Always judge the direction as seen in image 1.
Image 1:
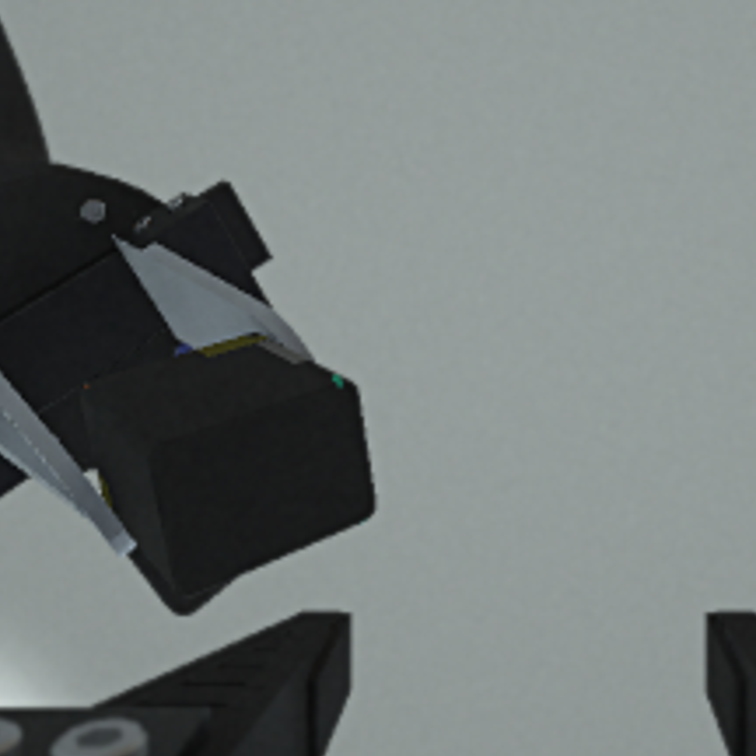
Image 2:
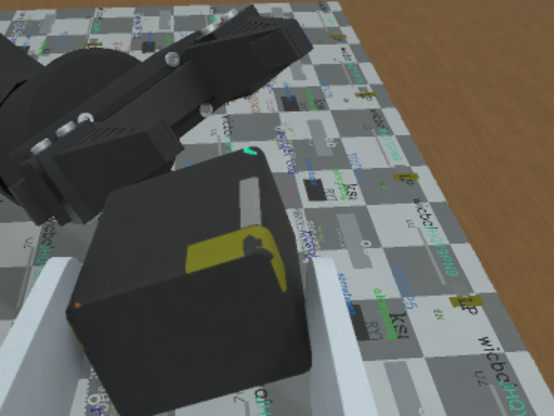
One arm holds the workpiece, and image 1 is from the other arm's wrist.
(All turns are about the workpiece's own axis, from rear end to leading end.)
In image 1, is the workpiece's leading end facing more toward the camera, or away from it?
toward
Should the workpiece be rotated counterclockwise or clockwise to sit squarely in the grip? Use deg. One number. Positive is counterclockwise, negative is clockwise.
19.6
